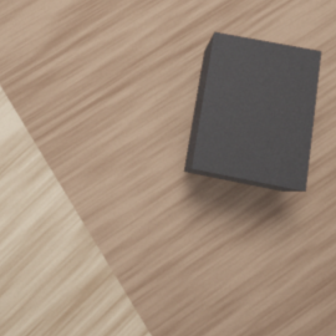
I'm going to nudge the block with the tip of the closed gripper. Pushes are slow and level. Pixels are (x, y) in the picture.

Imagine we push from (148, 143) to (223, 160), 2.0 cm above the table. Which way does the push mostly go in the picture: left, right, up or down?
right

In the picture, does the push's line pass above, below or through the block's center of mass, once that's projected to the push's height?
Below it

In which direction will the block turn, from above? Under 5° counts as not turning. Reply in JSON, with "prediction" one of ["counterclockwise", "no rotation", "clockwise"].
{"prediction": "counterclockwise"}
